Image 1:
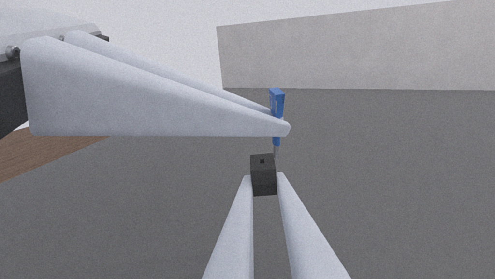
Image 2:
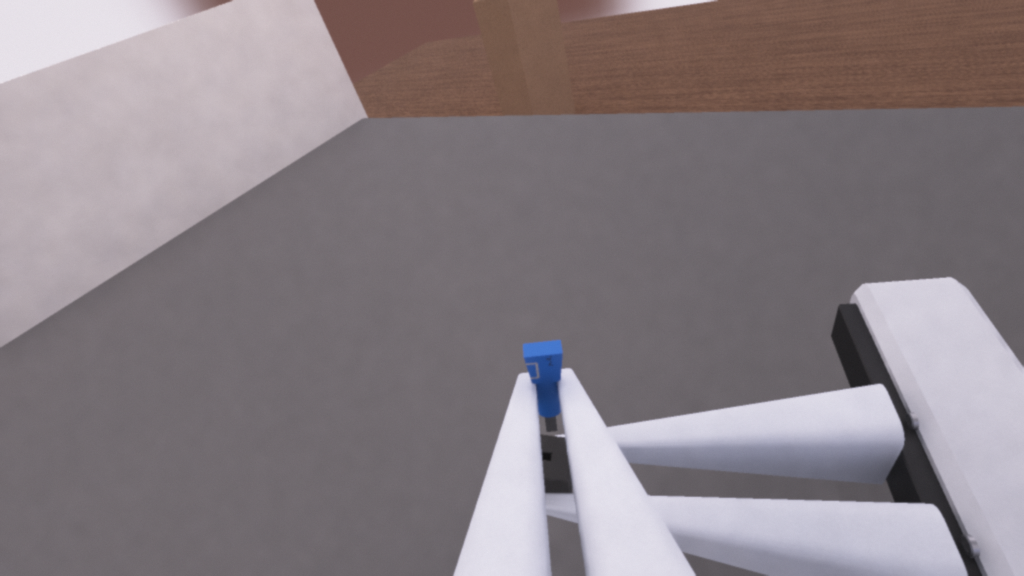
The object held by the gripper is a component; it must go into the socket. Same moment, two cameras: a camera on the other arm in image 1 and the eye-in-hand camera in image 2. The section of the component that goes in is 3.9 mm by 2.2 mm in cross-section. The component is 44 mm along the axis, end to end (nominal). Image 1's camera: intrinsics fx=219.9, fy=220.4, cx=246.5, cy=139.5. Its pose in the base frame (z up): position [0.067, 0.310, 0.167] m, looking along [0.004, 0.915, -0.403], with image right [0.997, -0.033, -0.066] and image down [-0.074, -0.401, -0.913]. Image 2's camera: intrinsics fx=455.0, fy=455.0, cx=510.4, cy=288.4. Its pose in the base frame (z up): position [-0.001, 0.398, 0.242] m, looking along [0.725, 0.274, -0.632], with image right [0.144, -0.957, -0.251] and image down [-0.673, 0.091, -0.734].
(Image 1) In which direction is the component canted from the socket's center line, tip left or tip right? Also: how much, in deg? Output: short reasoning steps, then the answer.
Tip at [275, 157]
30 mm back along its center line: [276, 114]
If it were straight, that would be at [273, 114]
The difference has a component of 2.6 px right
At about 1.78 px/mm, that's 2.6 / 1.78 = 1.5 mm
Its tail end leans asin(1.5 / 30) = 3° that way, so its tip points left
=> left, 3 deg

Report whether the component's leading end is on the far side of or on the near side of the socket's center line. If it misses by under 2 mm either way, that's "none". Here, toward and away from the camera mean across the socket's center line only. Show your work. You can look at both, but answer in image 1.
Image 1: tip at [275, 157], socket at [262, 161]
Image 2: tip at [551, 428], socket at [545, 455]
Let g be the gap along the axis, d the offset away from image 1's camera, and s the offset to the right in image 1
s ≈ 9.0 mm
In image 1 it looks 1.4 mm out along the axis: 0.8 g + 0.6 d - 0.02 s = 1.4
In image 2 it looks 4.1 mm across the axis (right is positive): -0.94 d + 0.34 s = 4.1
Solving: g = 2.8 mm, d = -1.1 mm
=> none
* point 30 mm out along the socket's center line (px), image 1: [258, 119]
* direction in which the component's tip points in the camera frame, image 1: [0.06, 0.85, 0.52]
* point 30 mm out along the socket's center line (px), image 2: [536, 411]
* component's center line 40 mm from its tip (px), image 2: [543, 357]
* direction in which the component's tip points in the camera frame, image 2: [0.12, 0.74, 0.66]
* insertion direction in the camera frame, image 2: [0.13, 0.71, 0.70]
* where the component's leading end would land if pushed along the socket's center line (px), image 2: [552, 432]
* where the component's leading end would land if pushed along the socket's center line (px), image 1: [276, 161]
